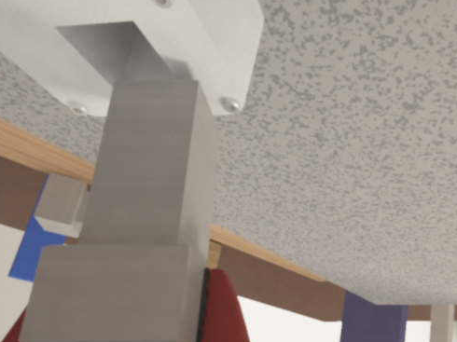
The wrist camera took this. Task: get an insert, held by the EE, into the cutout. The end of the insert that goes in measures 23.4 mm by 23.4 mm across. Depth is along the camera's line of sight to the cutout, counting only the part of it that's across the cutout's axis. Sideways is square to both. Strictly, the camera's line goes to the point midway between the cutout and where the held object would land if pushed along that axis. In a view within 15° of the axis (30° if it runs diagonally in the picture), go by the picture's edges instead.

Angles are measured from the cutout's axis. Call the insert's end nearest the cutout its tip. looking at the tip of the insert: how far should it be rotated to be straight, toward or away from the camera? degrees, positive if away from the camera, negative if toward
-7°

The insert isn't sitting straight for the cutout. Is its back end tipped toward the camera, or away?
Toward

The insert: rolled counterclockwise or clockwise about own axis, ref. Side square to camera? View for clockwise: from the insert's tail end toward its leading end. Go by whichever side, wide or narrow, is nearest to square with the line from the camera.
counterclockwise

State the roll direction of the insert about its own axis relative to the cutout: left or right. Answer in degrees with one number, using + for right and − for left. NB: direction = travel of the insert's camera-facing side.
11

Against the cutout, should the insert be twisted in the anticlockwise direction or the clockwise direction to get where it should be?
anticlockwise

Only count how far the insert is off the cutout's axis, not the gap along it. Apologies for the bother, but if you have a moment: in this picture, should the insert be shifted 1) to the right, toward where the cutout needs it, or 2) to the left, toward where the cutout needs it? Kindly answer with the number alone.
2

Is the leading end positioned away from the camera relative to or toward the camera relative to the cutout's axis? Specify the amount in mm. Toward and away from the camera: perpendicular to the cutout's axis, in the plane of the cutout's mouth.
away, 2 mm

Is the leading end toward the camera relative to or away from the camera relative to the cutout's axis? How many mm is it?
away, 2 mm

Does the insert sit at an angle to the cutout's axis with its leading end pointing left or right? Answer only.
left

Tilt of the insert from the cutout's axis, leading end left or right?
left
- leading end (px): (172, 109)
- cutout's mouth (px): (124, 60)
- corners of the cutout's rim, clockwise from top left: (53, 26), (133, 20), (185, 89), (117, 91)
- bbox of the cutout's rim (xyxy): [53, 20, 185, 91]
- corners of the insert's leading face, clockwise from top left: (114, 80), (198, 79), (220, 133), (149, 134)
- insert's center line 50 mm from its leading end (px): (147, 263)

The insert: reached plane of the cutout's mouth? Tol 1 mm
no
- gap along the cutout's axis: 7 mm
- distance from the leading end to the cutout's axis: 16 mm
